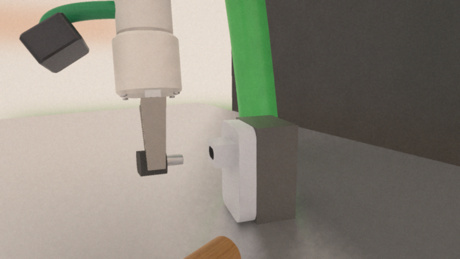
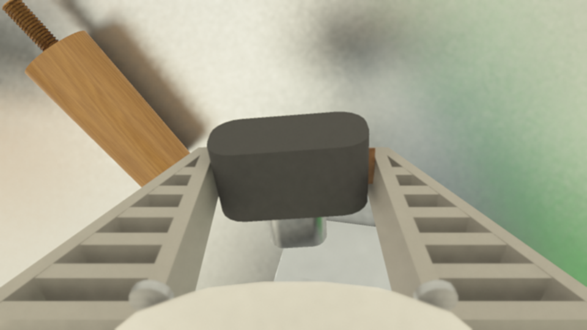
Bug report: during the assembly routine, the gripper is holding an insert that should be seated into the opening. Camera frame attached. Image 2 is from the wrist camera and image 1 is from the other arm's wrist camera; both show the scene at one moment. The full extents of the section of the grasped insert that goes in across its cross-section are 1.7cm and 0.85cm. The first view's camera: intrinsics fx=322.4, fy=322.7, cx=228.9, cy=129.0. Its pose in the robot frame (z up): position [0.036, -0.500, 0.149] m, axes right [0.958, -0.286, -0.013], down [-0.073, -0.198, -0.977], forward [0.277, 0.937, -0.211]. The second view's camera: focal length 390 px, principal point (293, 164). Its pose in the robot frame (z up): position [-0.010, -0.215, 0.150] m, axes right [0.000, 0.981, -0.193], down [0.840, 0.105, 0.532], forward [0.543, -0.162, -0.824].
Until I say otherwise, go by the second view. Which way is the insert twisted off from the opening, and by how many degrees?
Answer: Counterclockwise, 11°
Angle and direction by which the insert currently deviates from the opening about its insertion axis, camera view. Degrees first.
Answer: 11° counterclockwise
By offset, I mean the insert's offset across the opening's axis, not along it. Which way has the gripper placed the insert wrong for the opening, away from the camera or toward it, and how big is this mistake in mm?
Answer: Away from the camera, 1.5 mm.
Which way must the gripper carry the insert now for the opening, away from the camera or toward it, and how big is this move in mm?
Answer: Toward the camera, 1.5 mm.
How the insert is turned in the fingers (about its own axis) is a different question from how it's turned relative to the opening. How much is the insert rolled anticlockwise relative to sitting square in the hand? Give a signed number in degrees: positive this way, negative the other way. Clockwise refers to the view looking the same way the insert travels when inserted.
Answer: 0
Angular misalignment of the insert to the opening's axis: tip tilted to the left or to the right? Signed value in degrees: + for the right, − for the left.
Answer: 5
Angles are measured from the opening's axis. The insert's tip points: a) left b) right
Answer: b
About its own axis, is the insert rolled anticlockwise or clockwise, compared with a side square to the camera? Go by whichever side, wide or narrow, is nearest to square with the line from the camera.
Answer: clockwise
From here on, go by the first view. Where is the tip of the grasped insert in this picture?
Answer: (181, 159)
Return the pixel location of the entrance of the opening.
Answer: (211, 152)
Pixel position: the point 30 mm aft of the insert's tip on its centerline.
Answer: (145, 162)
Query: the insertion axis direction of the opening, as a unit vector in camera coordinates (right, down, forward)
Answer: [0.96, -0.07, 0.28]
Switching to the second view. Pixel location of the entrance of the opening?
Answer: (324, 305)
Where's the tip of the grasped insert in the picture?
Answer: (298, 237)
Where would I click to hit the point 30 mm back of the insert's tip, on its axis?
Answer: (289, 152)
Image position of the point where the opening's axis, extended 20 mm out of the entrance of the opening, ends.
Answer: (327, 263)
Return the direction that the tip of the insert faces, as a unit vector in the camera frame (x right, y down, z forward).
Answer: [0.08, 0.83, 0.55]
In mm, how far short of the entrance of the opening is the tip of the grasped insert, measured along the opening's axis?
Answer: 28.9 mm
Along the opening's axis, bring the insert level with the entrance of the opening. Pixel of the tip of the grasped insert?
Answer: (298, 300)
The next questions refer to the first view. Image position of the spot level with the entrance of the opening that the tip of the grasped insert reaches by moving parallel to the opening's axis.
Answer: (213, 155)
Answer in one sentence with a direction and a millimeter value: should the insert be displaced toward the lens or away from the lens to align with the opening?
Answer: It should be displaced 8.6 mm away from the lens.
